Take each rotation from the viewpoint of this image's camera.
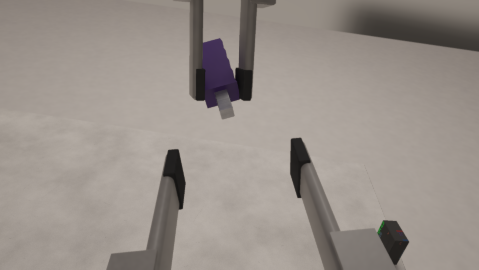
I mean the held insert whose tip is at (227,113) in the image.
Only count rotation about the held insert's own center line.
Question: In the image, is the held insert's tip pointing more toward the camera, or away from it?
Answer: Toward
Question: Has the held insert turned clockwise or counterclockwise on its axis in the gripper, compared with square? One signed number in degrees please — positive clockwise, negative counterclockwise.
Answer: -19.7
